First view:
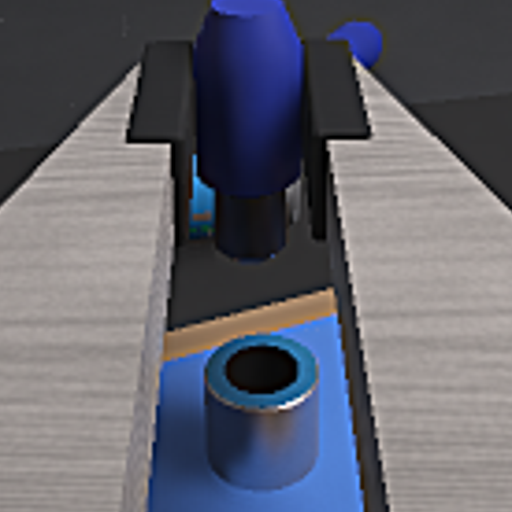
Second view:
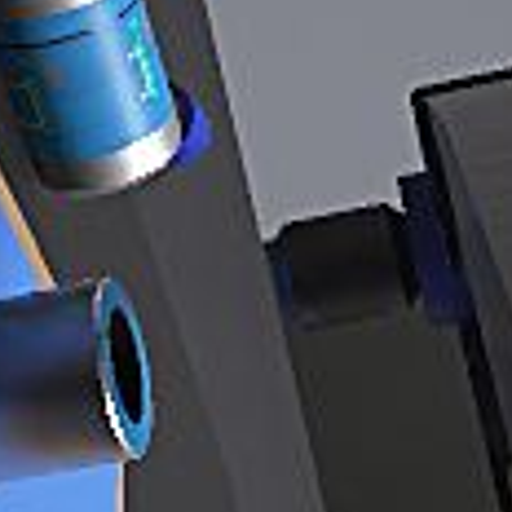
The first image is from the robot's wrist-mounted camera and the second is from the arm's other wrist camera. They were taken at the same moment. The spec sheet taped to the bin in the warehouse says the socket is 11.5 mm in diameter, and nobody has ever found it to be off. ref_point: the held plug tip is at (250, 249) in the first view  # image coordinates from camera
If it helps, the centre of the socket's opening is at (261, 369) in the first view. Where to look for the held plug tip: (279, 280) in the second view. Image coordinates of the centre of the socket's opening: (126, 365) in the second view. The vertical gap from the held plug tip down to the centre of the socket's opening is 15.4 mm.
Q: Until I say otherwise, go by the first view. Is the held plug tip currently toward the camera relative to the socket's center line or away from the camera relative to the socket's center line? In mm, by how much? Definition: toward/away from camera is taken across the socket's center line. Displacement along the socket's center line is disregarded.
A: Away, 9.0 mm
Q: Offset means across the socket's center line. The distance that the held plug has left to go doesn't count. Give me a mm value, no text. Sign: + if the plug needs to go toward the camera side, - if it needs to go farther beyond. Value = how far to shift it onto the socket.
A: 9.0
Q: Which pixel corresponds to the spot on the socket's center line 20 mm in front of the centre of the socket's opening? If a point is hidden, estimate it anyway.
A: (260, 256)
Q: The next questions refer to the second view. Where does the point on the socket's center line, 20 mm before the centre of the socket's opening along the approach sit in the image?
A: (327, 324)
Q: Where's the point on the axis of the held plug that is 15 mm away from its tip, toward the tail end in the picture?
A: (422, 251)
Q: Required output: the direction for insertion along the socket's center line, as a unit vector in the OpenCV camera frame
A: [-0.98, 0.21, 0.05]
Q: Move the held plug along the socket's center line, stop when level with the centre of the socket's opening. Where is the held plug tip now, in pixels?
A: (134, 310)
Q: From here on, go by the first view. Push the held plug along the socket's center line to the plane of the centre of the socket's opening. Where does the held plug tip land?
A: (251, 332)
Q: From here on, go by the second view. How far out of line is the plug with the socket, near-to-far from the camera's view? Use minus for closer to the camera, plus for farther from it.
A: +7.5 mm
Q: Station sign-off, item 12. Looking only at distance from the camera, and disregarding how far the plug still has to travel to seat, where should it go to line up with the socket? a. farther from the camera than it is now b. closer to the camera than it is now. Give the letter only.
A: b
